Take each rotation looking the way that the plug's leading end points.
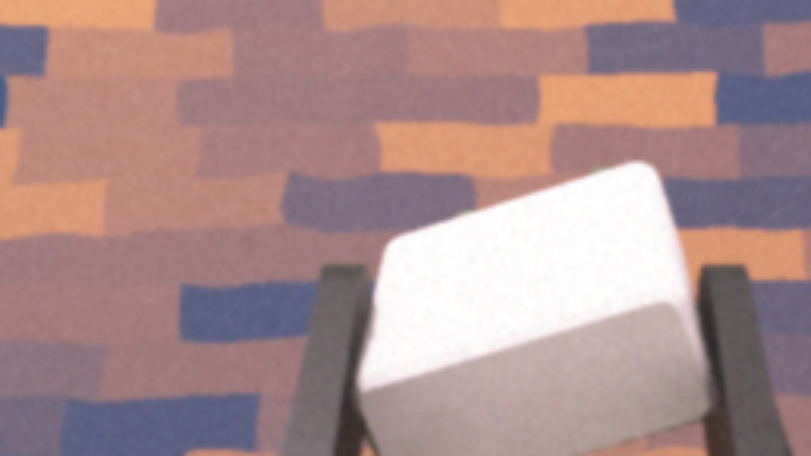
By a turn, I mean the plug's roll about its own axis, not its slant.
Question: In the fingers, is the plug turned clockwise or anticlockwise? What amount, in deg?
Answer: 19° anticlockwise
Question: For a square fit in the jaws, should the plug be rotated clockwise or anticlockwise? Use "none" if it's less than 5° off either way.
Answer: clockwise
